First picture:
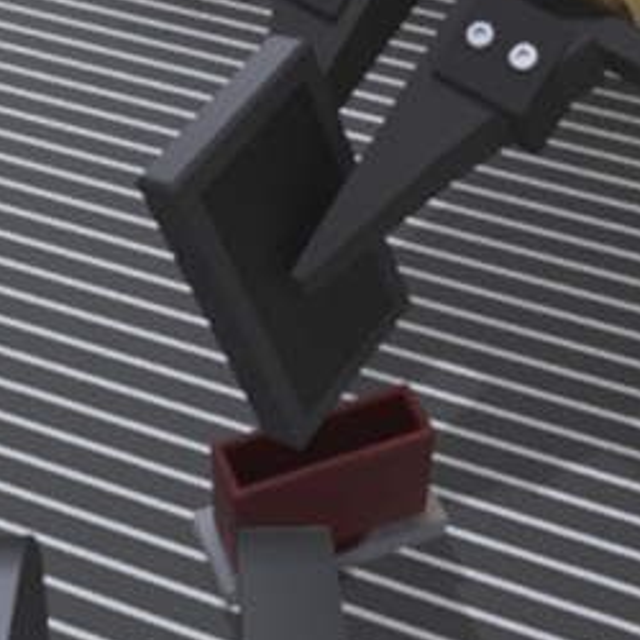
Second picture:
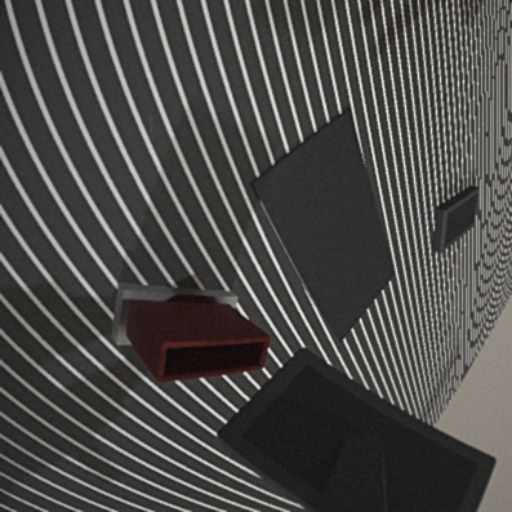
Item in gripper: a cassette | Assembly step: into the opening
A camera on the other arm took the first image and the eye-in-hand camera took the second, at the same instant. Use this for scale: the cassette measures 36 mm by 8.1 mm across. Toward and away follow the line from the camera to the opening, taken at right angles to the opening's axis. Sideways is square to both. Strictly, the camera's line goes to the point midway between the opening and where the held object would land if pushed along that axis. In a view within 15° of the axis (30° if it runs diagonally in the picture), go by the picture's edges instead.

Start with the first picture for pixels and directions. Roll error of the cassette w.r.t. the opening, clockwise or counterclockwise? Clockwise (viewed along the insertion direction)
counterclockwise

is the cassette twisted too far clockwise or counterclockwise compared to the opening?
counterclockwise

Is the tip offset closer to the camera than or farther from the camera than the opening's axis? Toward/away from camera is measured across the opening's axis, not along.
closer

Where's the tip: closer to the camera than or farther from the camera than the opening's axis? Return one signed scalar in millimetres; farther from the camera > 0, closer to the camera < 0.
-1.6

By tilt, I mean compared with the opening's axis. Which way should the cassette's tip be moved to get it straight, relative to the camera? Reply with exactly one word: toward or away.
away

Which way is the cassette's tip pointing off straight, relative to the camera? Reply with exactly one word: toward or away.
toward

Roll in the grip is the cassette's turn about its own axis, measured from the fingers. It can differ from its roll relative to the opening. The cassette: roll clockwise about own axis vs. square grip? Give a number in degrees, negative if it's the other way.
-3

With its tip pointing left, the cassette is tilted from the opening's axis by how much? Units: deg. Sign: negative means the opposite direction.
-19
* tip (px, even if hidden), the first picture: [342, 371]
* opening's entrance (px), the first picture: [323, 437]
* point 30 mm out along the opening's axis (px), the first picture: [327, 335]
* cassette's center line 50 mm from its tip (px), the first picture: [250, 167]
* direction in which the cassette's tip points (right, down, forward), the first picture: [0.33, 0.73, 0.60]
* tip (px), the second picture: [260, 393]
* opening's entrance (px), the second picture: [218, 358]
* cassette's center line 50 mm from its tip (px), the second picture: [425, 497]
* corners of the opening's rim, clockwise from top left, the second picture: [168, 348], [266, 342], [260, 365], [164, 376]
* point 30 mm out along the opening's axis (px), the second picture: [283, 415]
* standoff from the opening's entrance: 22.1 mm
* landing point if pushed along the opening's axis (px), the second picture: [215, 352]
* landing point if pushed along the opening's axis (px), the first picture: [338, 445]
